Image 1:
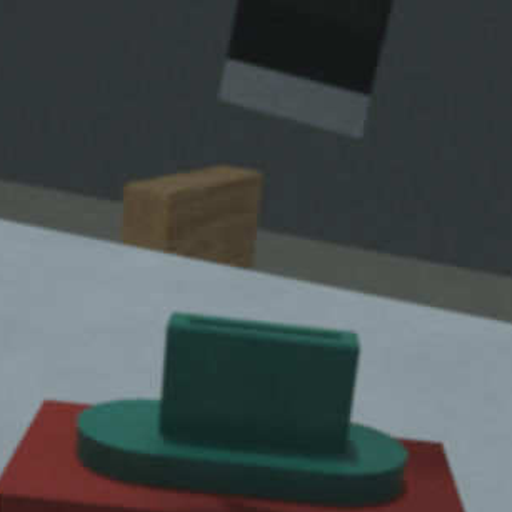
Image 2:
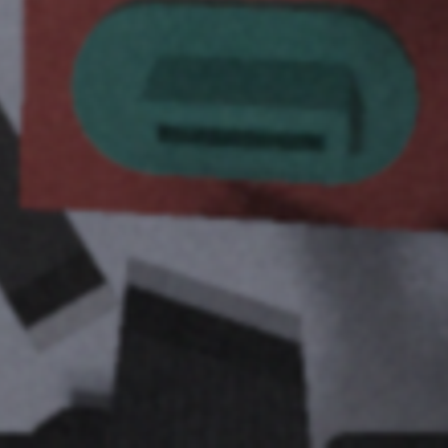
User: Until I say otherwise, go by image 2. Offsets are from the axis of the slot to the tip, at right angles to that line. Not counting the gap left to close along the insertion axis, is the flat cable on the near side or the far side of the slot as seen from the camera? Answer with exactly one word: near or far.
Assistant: far

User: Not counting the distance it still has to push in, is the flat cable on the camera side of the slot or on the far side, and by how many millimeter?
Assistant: On the far side, 2.5 mm.

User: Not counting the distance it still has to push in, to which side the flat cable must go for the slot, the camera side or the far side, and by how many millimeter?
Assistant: To the camera side, 2.5 mm.

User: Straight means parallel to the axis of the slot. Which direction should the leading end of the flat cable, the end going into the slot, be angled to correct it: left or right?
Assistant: right

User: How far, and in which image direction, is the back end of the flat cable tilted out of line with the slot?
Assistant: 6° to the right

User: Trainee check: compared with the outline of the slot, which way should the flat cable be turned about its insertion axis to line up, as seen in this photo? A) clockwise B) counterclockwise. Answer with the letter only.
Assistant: B

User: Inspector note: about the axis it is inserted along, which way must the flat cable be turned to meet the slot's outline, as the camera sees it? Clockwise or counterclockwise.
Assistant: counterclockwise
